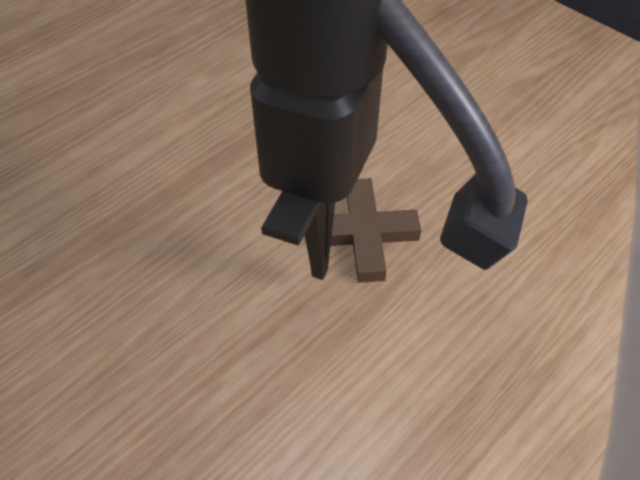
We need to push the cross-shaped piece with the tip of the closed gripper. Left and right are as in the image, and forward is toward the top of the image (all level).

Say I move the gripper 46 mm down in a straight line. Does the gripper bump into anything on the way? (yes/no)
yes
